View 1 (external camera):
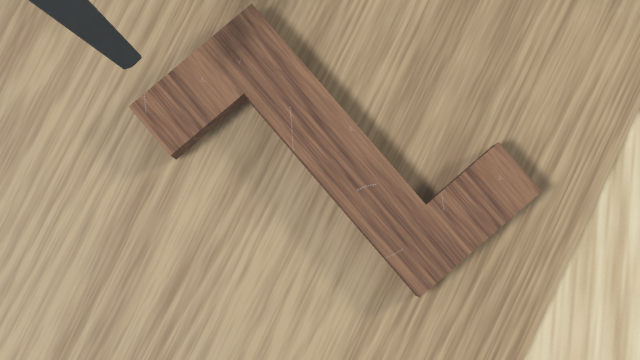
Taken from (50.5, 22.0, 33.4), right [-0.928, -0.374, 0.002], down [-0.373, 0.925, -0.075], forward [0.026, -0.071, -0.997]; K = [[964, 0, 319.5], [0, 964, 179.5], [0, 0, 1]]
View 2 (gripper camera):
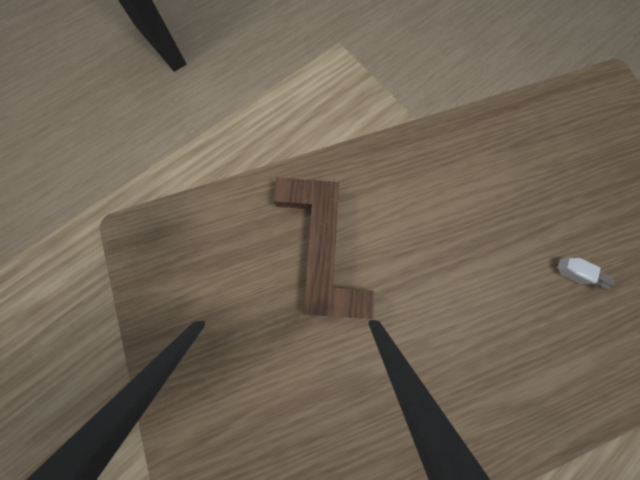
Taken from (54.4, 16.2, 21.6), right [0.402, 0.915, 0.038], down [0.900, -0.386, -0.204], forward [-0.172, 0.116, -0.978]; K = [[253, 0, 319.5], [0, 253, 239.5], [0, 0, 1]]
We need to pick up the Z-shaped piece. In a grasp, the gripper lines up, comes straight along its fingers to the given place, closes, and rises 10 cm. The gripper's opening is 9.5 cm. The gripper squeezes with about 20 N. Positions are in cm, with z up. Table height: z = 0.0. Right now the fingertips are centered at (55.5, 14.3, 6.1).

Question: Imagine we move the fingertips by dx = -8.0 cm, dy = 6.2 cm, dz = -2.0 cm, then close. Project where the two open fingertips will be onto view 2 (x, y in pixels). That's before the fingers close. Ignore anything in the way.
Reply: (262, 181) and (389, 183)

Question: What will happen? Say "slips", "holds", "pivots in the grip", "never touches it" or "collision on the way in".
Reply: never touches it
